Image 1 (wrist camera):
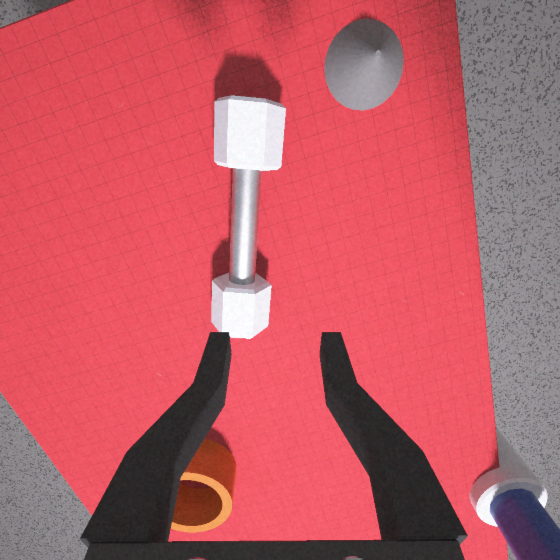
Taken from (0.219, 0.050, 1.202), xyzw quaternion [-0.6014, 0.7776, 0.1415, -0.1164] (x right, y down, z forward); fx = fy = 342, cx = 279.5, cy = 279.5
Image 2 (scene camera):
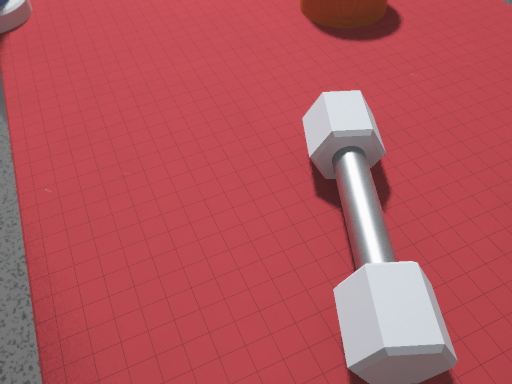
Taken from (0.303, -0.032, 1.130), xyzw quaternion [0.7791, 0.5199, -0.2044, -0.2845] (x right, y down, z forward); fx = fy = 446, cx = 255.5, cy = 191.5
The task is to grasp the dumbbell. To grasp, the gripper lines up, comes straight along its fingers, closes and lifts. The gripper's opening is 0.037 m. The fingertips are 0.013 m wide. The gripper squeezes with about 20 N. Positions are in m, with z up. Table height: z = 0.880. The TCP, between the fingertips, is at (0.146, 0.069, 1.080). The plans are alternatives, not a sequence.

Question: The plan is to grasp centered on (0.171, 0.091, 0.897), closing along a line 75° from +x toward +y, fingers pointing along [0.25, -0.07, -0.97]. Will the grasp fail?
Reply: No

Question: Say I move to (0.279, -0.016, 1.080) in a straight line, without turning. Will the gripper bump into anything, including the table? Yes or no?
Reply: No

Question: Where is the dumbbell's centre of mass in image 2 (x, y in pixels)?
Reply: (363, 213)
